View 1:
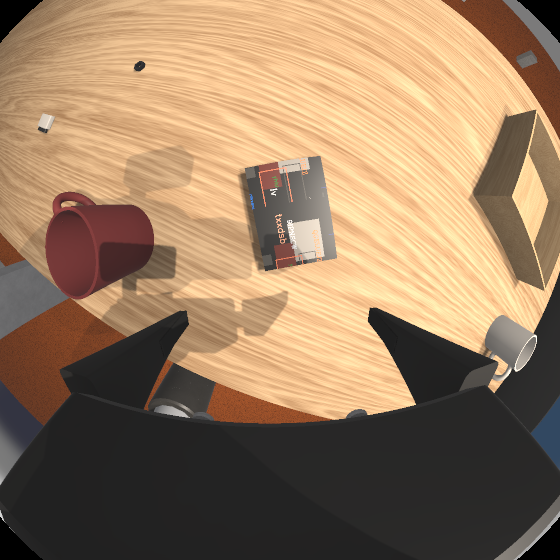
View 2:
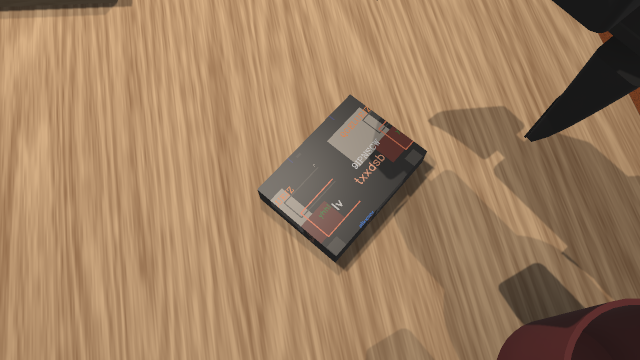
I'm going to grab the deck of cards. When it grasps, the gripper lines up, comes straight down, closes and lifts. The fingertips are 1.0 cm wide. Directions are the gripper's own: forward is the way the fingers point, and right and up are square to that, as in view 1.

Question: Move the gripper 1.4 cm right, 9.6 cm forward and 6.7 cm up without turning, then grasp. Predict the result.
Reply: It's held firmly, and lifts cleanly.
